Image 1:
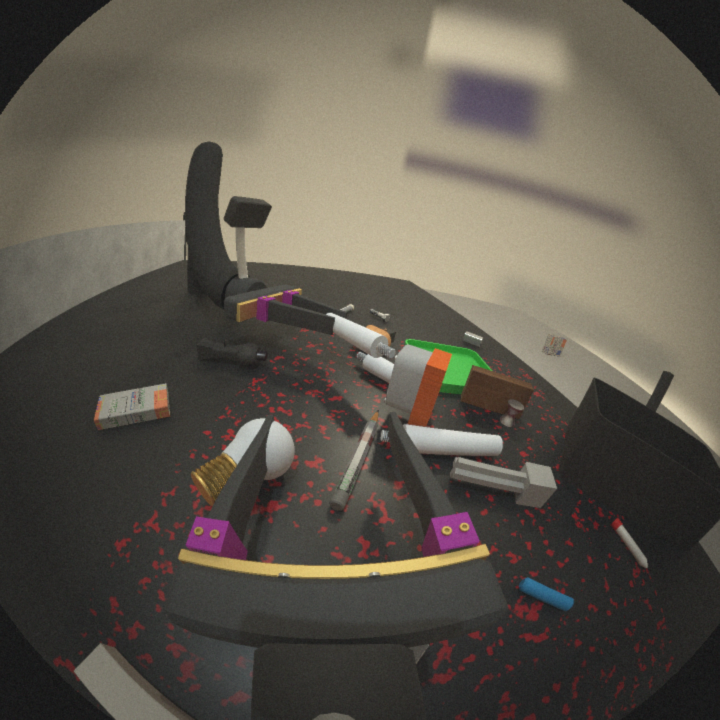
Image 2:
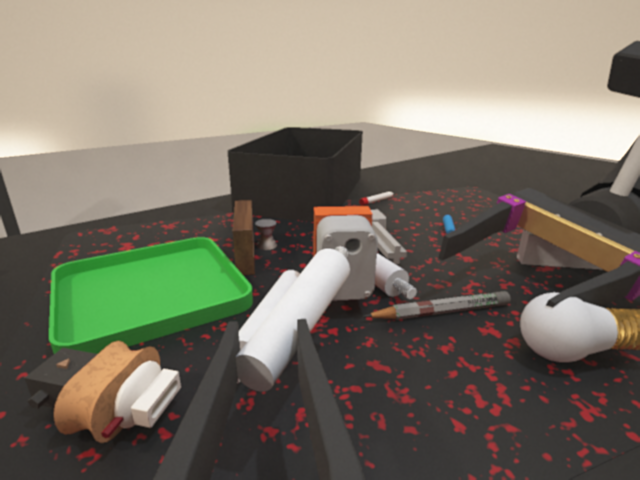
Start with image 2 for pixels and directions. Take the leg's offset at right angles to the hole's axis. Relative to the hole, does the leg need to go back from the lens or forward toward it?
Back from the lens, 3.2 mm.
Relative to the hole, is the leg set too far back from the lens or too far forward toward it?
Too far forward toward the lens, 3.2 mm.
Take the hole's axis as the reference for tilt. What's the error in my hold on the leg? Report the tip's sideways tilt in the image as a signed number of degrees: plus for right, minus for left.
27°
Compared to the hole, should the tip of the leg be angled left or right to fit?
Left.
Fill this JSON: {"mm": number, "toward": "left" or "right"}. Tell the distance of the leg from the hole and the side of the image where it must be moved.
{"mm": 9.1, "toward": "right"}
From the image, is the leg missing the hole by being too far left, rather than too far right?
Yes
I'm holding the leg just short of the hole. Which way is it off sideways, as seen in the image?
Left.
